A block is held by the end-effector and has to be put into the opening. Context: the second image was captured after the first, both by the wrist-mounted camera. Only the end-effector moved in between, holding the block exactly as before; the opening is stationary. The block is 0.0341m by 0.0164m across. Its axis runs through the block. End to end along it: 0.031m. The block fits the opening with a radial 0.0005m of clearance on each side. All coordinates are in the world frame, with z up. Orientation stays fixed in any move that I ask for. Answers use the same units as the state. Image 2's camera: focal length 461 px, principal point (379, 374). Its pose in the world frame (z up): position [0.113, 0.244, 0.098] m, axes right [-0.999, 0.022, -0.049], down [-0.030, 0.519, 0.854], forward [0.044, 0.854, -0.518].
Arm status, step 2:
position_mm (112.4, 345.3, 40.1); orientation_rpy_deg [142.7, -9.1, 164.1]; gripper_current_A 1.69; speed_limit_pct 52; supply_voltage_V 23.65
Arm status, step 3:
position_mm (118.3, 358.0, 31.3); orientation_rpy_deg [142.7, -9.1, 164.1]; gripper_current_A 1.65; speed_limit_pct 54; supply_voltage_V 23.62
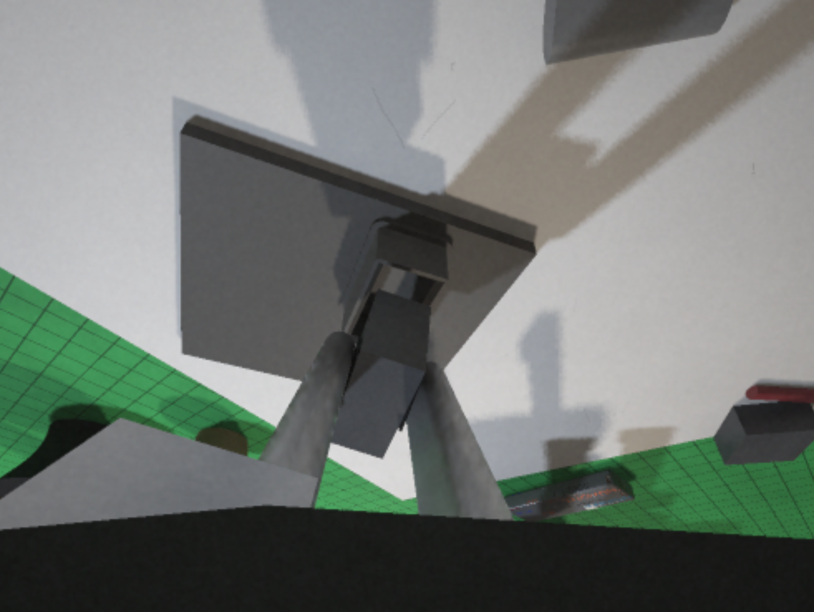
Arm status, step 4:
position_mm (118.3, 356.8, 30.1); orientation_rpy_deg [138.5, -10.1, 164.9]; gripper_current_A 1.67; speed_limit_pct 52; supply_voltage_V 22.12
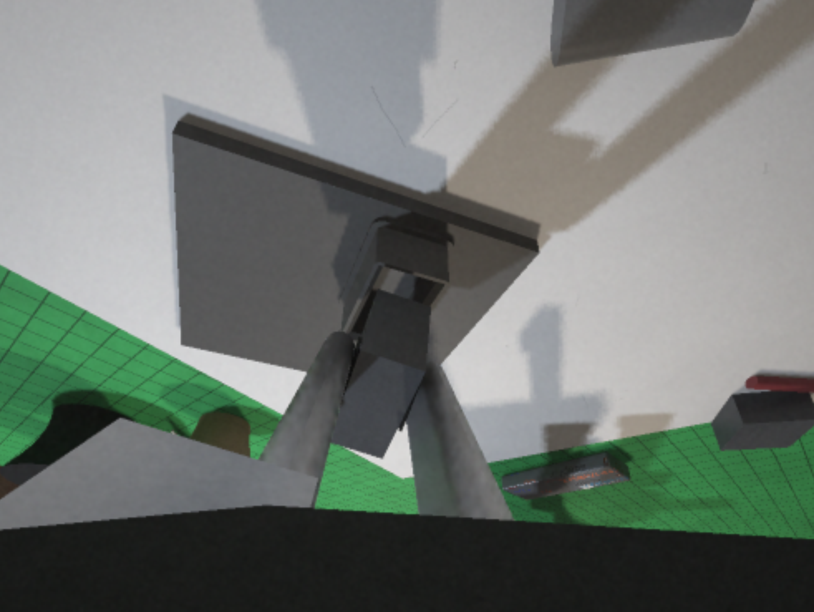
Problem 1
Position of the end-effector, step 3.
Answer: (118.3, 358.0, 31.3)

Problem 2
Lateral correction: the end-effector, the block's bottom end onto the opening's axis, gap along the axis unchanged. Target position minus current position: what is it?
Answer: (-0.5, 1.6, 0.0)
